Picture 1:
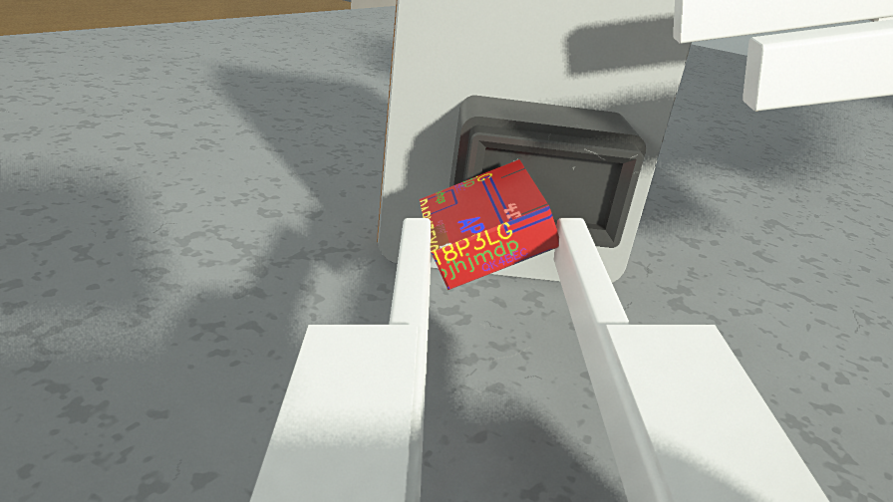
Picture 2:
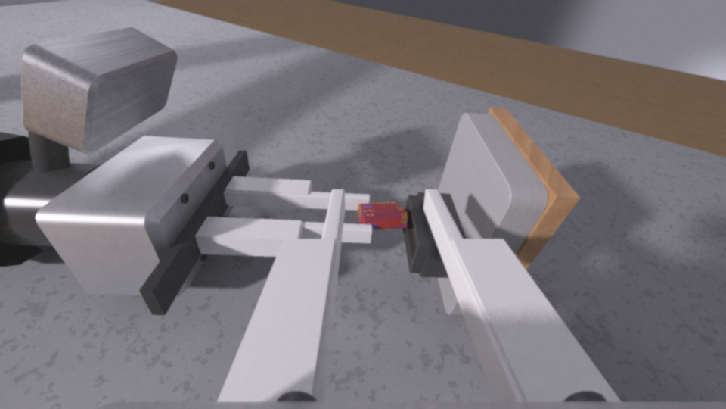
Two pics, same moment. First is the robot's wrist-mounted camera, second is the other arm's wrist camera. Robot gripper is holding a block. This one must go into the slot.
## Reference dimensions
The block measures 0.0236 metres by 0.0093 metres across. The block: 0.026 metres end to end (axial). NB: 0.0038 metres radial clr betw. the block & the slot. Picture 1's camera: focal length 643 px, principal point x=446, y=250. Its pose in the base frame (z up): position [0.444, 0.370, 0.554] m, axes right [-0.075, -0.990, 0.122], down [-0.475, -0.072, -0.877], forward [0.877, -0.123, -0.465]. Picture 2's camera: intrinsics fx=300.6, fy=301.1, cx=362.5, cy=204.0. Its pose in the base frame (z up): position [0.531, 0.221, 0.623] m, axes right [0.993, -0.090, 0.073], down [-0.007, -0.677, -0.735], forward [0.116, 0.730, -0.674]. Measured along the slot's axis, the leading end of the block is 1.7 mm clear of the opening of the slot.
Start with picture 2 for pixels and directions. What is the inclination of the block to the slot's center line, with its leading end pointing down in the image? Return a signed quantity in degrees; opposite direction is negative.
-5.0
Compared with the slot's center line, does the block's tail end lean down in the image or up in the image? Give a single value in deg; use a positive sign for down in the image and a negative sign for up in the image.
5.0
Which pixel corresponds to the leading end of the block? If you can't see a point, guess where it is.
x=402, y=214
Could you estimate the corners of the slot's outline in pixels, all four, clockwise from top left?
x=407, y=202, x=415, y=244, x=409, y=264, x=403, y=222
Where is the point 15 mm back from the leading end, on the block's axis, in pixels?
x=377, y=215
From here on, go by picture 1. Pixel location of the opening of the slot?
x=548, y=193
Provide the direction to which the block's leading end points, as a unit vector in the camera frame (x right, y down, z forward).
[-0.13, -0.47, 0.87]
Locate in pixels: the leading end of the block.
x=475, y=196
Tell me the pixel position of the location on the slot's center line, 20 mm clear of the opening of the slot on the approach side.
x=563, y=232
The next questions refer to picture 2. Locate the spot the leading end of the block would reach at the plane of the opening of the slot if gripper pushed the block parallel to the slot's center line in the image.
x=404, y=214
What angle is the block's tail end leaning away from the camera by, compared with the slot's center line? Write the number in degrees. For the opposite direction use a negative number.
-5.2
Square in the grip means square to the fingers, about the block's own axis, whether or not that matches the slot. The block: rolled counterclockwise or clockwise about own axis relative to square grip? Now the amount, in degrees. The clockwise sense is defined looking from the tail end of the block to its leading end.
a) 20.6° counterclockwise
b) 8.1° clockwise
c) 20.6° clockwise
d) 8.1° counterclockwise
a
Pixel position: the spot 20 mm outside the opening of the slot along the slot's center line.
x=373, y=231
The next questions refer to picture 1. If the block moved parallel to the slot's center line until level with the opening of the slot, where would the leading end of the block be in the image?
x=475, y=193
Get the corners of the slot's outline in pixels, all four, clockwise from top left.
x=486, y=150, x=625, y=166, x=607, y=234, x=475, y=219
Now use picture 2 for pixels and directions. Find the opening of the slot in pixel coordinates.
x=408, y=232
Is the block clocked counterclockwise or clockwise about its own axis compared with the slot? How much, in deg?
27.6° counterclockwise
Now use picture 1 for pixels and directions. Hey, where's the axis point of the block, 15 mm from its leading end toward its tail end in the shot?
x=487, y=225
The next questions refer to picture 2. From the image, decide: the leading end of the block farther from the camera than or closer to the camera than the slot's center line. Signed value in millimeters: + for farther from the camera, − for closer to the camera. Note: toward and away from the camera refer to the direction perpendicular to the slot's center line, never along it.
13.0
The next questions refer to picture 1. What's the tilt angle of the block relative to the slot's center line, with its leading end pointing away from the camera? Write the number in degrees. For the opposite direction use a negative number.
-2.4
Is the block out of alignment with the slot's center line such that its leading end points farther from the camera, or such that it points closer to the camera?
Closer
